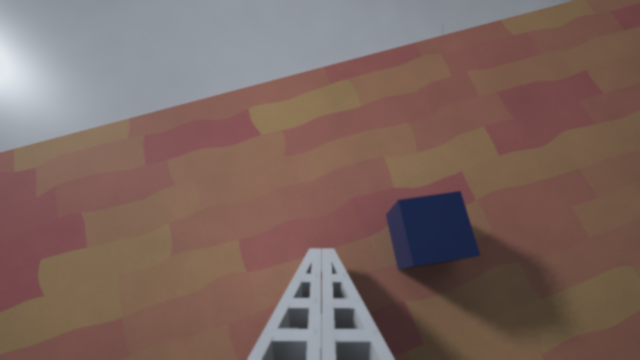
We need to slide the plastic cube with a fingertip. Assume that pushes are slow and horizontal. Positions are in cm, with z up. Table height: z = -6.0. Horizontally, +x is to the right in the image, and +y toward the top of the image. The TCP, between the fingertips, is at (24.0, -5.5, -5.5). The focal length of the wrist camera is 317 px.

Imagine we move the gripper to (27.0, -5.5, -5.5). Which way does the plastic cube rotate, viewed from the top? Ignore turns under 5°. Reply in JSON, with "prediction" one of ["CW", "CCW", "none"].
{"prediction": "CCW"}

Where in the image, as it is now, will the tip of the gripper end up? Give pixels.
(406, 255)

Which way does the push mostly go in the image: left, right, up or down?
right

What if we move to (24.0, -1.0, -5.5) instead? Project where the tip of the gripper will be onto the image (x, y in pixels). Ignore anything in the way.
(321, 142)

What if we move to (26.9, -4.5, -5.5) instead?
(400, 230)
